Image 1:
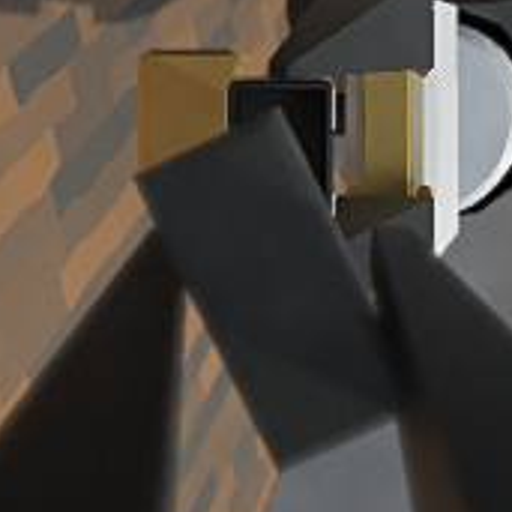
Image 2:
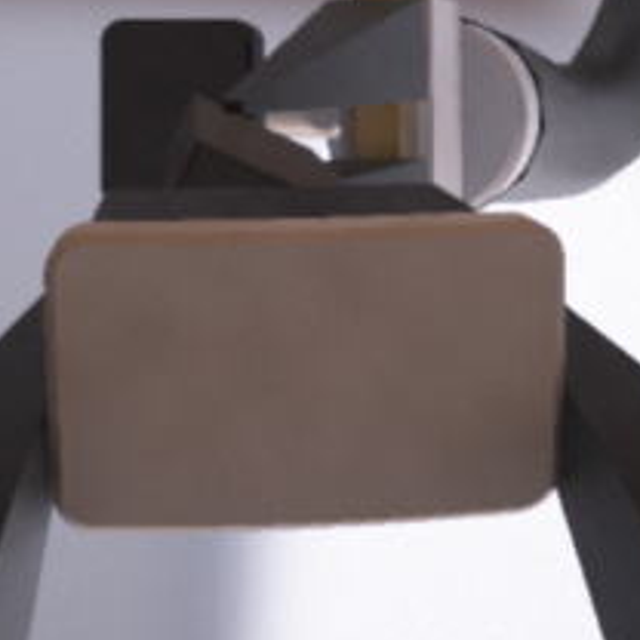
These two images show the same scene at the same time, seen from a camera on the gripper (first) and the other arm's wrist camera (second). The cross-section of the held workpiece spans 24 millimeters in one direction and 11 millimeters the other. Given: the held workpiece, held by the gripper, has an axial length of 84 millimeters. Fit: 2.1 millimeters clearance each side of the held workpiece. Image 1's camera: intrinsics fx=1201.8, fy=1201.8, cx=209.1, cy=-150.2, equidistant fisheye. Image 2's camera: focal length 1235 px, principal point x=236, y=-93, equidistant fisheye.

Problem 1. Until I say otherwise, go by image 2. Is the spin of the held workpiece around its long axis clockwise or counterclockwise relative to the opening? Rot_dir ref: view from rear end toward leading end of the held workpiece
counterclockwise

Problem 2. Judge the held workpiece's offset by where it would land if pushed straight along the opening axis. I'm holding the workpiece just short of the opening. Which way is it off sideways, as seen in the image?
Right.

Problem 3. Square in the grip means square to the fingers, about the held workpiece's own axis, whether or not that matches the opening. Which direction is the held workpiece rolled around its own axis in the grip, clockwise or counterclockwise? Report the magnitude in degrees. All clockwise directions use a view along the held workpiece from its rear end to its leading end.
counterclockwise, 26°

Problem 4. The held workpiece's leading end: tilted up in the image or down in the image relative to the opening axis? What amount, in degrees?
down, 1°

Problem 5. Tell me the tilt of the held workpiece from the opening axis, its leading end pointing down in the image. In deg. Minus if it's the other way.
1

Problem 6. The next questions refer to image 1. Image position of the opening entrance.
x=279, y=173

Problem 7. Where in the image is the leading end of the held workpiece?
x=281, y=200

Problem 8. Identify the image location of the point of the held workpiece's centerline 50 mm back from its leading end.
x=279, y=241

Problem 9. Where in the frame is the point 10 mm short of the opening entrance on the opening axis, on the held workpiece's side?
x=280, y=176

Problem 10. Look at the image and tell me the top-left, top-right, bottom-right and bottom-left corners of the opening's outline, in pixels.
x=235, y=88, x=326, y=88, x=324, y=257, x=232, y=256

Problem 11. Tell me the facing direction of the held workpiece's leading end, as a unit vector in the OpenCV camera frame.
[0.06, 0.21, 0.98]

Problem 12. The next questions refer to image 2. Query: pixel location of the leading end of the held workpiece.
x=271, y=226

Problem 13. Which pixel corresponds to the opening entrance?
x=273, y=282

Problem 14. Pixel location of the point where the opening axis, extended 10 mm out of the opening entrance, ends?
x=266, y=261

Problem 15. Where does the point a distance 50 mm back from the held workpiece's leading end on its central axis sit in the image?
x=250, y=171

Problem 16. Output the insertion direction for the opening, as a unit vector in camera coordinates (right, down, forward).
[0.04, -0.09, -0.99]

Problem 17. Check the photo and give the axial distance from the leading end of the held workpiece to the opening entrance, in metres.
0.031 m

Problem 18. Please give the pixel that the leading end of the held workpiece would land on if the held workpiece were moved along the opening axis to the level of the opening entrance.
x=296, y=283

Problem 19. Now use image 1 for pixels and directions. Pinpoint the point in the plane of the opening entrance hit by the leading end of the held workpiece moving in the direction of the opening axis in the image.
x=280, y=185

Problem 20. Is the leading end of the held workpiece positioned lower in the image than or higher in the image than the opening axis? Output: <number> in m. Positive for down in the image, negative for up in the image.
0.002
